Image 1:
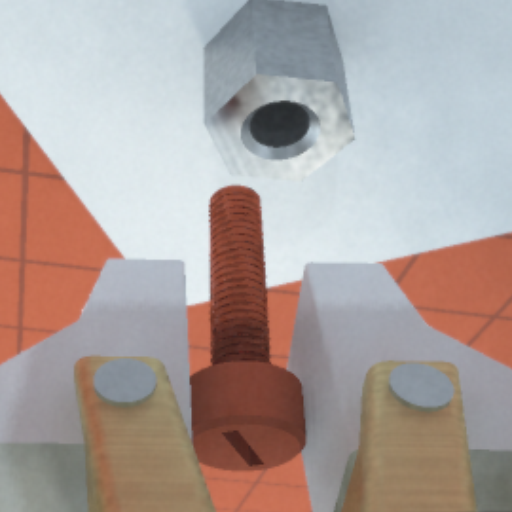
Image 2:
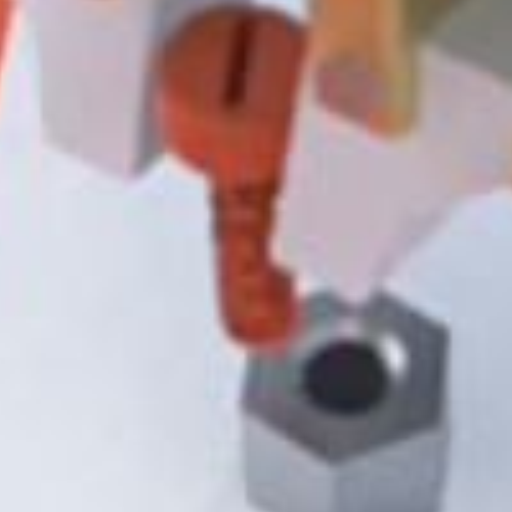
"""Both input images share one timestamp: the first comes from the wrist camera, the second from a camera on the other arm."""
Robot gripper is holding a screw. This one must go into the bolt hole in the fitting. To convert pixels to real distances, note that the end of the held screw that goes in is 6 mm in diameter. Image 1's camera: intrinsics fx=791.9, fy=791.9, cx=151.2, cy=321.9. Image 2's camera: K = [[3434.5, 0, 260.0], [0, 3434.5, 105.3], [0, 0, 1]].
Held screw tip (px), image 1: [234, 201]
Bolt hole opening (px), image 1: [280, 131]
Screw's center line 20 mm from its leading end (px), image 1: [240, 354]
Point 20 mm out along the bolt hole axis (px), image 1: [292, 272]
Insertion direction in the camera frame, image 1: [0.03, -0.83, 0.55]
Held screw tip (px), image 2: [258, 319]
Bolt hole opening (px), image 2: [345, 368]
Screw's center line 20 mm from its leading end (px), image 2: [246, 154]
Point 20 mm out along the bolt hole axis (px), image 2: [339, 211]
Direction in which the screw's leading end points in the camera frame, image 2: [0.04, 0.62, 0.79]
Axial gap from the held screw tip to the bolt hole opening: 7.5 mm
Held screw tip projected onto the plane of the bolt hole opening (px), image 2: [263, 375]
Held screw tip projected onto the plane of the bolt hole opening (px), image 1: [233, 154]
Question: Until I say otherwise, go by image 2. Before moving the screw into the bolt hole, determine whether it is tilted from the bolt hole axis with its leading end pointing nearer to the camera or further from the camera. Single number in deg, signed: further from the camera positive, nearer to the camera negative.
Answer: 0
